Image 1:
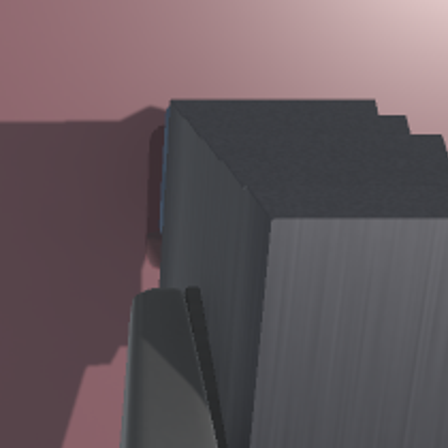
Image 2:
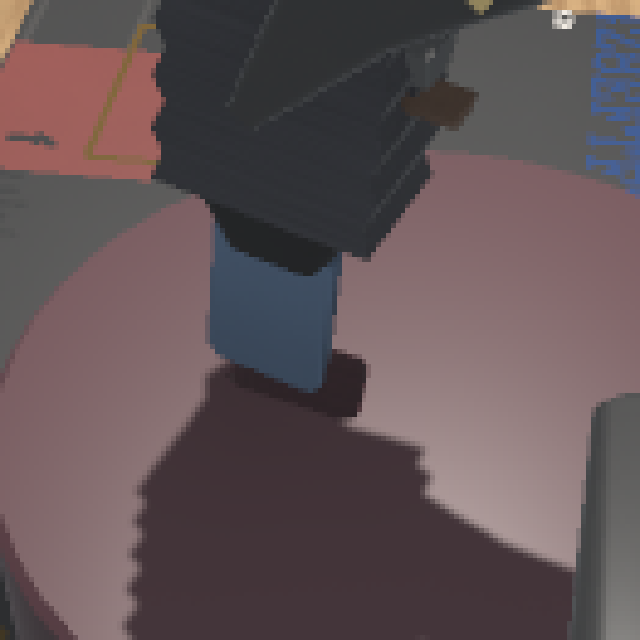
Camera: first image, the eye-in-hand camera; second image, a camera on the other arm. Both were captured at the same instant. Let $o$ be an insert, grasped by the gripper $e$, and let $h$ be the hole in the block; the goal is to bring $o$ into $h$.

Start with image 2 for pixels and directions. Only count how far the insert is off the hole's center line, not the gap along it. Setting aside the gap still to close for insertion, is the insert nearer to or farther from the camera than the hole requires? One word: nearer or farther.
farther
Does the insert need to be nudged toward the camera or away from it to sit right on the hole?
Toward it
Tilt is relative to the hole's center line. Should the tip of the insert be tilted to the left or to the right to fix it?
The tip should be tilted to the right.
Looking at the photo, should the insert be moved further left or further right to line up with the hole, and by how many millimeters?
Further right, 4.7 mm
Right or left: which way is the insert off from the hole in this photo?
It's off to the left.
